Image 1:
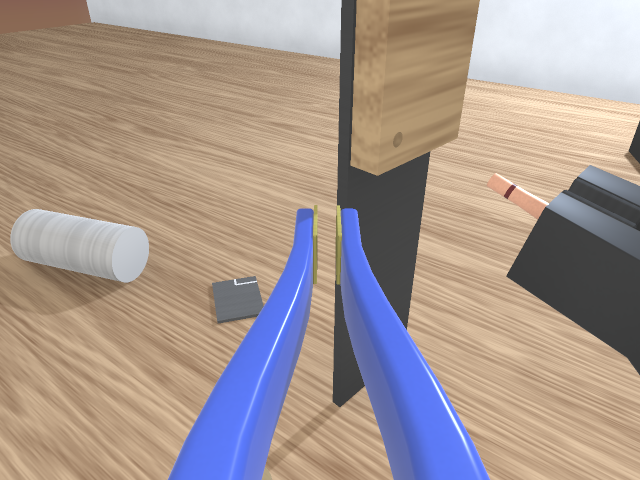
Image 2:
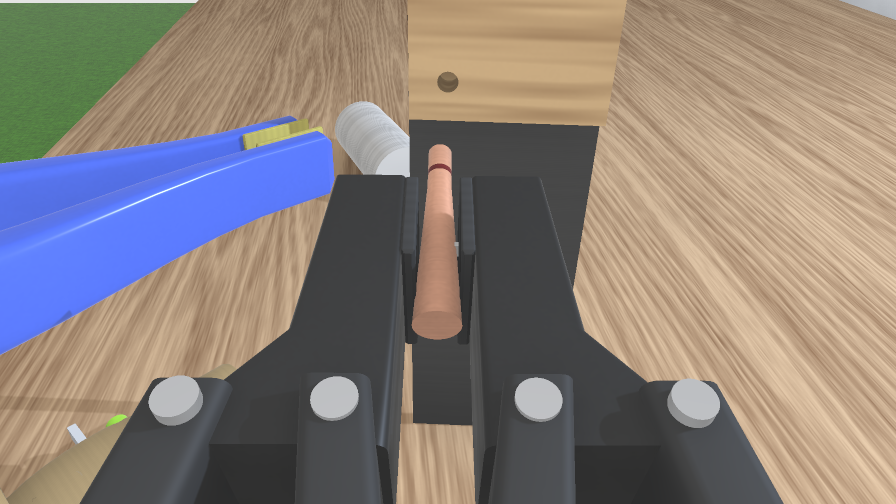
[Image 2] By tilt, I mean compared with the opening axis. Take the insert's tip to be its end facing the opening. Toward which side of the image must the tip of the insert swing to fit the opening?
Right

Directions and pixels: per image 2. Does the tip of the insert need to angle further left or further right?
Further right

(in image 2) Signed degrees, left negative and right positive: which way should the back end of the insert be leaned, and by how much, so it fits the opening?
-4°

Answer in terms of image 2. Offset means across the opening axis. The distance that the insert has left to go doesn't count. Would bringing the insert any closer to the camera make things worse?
No

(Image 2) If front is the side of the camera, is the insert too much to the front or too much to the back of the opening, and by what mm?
Too much to the back, 2.6 mm.

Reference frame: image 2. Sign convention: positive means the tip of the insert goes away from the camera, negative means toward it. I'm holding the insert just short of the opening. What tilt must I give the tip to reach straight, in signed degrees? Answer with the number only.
16

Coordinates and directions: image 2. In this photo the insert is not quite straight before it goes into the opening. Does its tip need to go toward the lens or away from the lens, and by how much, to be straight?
Away from the lens, 16°

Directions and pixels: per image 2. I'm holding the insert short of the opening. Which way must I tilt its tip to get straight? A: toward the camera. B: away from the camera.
B
